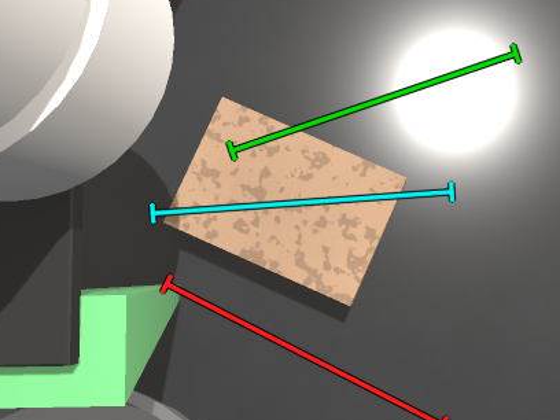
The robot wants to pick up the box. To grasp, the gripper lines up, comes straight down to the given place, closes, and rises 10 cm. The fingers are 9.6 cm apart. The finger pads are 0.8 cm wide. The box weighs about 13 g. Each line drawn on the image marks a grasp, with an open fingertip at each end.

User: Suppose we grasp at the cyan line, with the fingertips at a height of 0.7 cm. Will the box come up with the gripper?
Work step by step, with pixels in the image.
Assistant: Open fingertips: [152, 213] and [451, 191]
Way in: clear.
The fingers overlap it by 1.3 cm from their tips.
Width at the pads: 7.4 cm
Once gripped, the pads press on it head-on.
Weight: about 13 g
Center of mass: [288, 202], 0.1 cm horizontally from the middle of where it's gripped
The pads can hold that.
Answer: Yes.
